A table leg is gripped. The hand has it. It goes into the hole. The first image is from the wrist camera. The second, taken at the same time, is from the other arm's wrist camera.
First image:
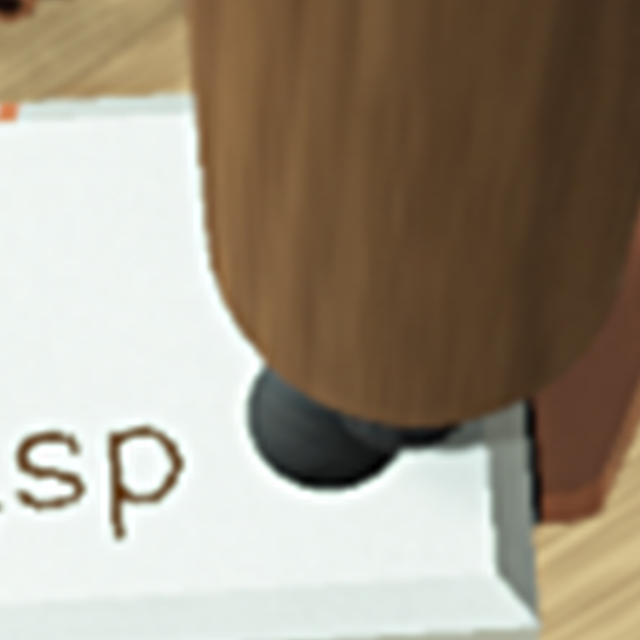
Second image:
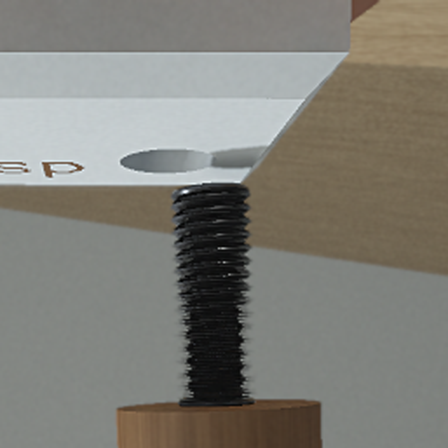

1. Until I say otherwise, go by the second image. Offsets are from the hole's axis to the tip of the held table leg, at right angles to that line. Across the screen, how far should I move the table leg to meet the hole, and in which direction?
4.1 mm to the left
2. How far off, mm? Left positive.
-4.1 mm
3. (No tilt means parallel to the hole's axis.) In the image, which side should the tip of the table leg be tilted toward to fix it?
Right
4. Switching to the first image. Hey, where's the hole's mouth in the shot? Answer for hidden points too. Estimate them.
(329, 413)
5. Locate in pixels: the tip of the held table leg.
(402, 388)
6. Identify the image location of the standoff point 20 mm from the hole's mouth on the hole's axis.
(311, 265)
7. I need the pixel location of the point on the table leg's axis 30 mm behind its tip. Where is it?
(424, 138)
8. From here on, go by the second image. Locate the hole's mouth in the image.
(168, 161)
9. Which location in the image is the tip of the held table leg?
(210, 190)
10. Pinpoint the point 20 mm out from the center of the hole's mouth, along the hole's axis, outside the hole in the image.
(165, 365)
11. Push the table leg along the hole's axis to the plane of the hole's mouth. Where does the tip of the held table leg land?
(210, 161)
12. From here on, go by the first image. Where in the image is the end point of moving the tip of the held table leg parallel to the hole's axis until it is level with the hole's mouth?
(403, 407)
